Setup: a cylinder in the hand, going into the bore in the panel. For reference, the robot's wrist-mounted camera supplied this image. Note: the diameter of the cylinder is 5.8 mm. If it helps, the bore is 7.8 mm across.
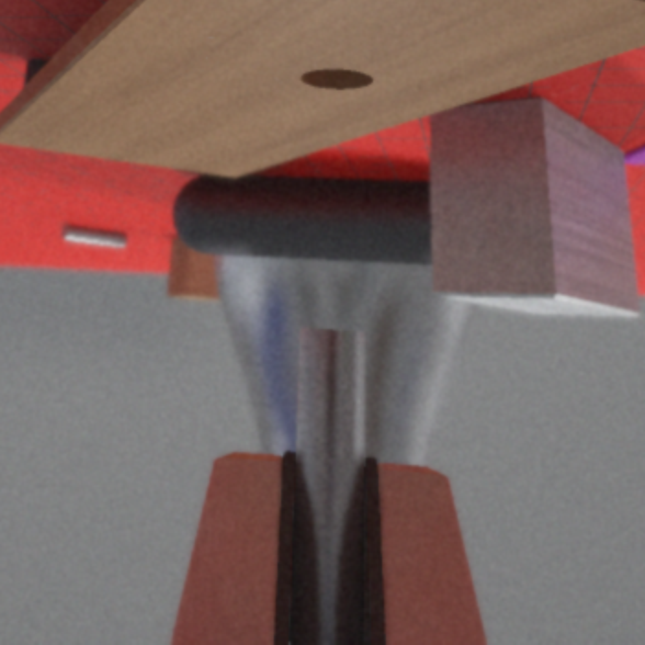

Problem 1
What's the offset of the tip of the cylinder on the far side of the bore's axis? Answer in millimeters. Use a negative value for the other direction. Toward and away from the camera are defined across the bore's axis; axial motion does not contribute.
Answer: -6.1
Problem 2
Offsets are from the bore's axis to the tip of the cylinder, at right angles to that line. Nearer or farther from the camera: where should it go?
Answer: farther
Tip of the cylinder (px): [332, 330]
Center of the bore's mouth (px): [336, 79]
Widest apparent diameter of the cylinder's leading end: 65 px
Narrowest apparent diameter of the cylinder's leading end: 2 px
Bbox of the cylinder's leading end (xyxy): [300, 327, 364, 332]
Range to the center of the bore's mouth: 9.5 cm
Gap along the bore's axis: 25.0 mm
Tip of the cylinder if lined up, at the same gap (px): [331, 331]
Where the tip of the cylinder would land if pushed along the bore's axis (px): [337, 62]
